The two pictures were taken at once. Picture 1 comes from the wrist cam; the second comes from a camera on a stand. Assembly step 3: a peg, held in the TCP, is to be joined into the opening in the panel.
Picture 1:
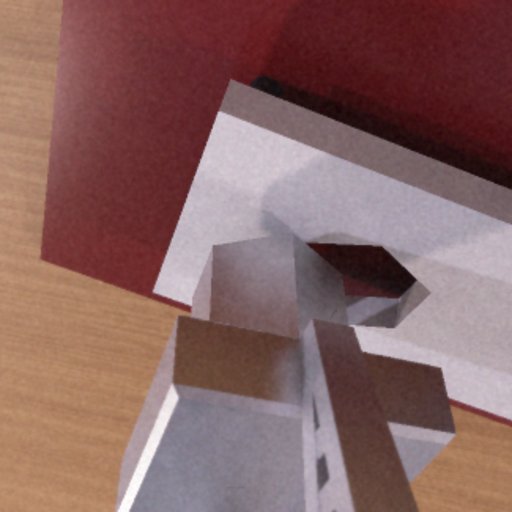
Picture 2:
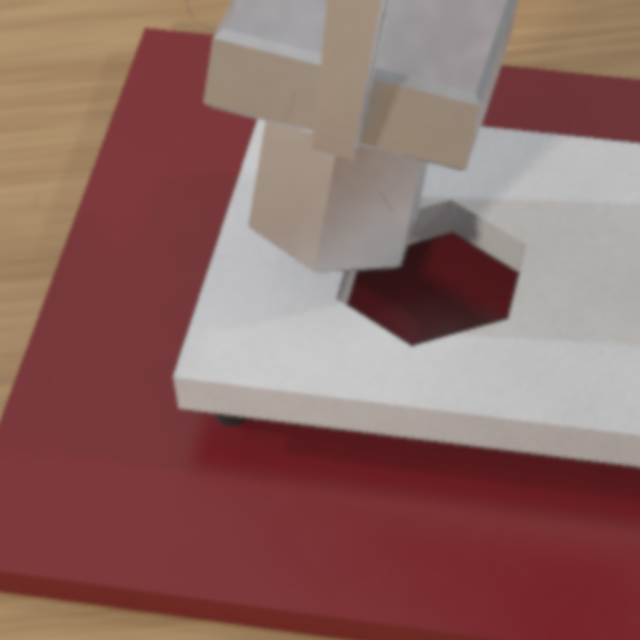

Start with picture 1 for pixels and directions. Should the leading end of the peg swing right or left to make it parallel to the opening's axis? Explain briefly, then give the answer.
Leading end at (266, 280)
30 mm back along its center line: (270, 441)
If it were straight, that would be at (219, 453)
The difference has a component of 48.2 px right
At about 7.26 px/mm, that's 48.2 / 7.26 = 6.6 mm
Its back end leans asin(6.6 / 30) = 13° that way, so its leading end points left
So: Right
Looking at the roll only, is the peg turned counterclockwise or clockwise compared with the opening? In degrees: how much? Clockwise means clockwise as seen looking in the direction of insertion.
0°
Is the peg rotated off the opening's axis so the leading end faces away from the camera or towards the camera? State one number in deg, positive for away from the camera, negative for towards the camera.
+11
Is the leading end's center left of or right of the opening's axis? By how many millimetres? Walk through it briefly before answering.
Leading end at (266, 280), opening at (347, 287)
Gap along the axis ≈ 5.1 mm
Pushed straight in, it lands at (272, 255)
Its miss has a component of 79.9 px left
Scale that way ≈ 5.95 px/mm
Offset = 79.9 / 5.95 = 13.4 mm
So: Left, 13.4 mm
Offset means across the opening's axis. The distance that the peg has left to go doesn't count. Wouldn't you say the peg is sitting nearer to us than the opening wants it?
Yes
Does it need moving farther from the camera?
Yes.
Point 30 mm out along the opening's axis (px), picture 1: (315, 453)
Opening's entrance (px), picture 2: (431, 271)
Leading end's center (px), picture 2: (331, 228)
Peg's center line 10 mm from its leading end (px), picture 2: (343, 168)
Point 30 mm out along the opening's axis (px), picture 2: (421, 114)
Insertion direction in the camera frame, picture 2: [0.06, 0.60, 0.80]
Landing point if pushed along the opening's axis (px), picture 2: (334, 254)
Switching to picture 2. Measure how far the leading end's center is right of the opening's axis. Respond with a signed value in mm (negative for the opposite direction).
-13.2
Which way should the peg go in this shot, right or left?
It should go right.
